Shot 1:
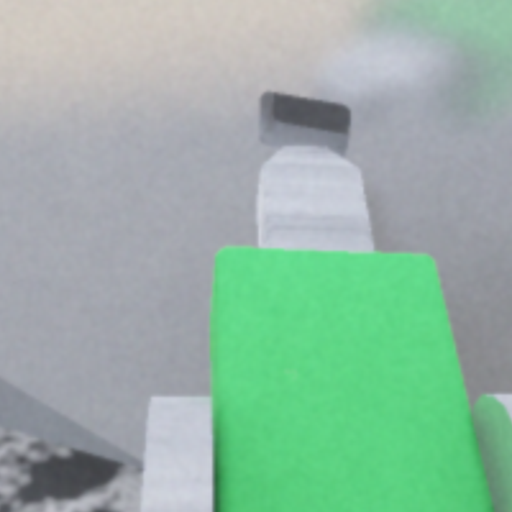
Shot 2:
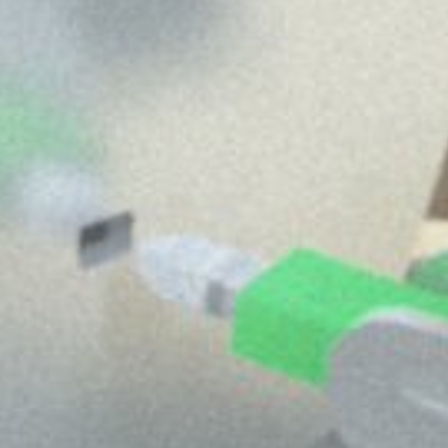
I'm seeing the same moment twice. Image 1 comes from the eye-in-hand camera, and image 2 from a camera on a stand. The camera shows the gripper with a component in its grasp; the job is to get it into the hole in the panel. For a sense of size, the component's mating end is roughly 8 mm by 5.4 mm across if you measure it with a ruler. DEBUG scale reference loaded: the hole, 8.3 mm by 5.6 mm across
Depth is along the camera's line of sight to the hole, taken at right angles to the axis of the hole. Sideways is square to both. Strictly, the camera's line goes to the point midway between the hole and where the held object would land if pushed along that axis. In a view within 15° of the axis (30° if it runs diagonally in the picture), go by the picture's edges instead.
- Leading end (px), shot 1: [303, 158]
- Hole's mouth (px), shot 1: [303, 125]
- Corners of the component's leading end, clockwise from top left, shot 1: [282, 145], [328, 147], [324, 171], [279, 169]
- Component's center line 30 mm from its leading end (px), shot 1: [338, 452]
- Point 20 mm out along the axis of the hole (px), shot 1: [232, 252]
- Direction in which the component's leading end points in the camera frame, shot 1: [0.01, -0.66, 0.75]
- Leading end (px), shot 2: [143, 252]
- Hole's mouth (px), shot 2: [106, 240]
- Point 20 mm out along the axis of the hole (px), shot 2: [221, 299]
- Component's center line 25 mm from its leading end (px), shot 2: [337, 324]
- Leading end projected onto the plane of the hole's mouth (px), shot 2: [115, 238]
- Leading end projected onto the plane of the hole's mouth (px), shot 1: [319, 130]
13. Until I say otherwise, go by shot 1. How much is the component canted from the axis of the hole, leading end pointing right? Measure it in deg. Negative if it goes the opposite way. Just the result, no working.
-21
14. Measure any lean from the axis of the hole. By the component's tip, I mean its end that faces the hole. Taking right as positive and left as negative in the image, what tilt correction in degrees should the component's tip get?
21°
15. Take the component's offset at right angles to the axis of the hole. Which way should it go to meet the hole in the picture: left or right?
Left
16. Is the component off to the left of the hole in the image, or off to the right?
It's off to the right.
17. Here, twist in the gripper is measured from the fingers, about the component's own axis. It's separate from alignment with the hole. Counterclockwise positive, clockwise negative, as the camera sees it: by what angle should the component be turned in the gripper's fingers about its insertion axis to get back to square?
4°
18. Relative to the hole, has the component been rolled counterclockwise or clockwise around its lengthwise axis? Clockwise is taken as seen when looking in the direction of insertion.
Clockwise
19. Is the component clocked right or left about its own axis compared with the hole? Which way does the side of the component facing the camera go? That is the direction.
Right
